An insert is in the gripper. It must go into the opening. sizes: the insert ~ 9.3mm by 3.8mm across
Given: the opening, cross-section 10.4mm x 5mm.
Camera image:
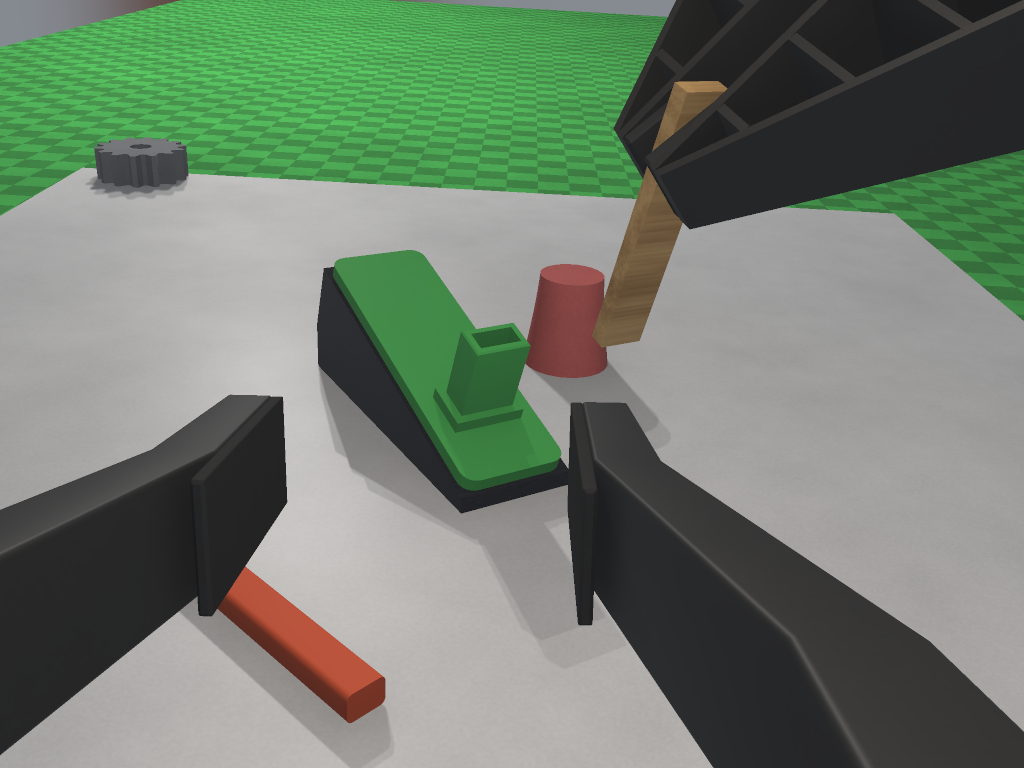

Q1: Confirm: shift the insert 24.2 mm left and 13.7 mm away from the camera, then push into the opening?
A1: Yes. It's already straight, so go ahead.

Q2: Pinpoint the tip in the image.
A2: (615, 338)

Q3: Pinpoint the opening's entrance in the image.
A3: (496, 337)

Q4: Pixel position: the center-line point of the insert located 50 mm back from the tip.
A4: (695, 109)

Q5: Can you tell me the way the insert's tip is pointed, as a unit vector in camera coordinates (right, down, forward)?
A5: [-0.20, 0.75, 0.63]

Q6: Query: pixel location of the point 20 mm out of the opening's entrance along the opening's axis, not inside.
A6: (515, 265)

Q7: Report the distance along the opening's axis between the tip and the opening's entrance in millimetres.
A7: 20.0 mm

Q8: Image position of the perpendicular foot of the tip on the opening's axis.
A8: (515, 266)

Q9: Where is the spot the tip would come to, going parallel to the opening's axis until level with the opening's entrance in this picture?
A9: (589, 409)

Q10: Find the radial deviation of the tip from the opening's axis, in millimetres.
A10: 27.8 mm
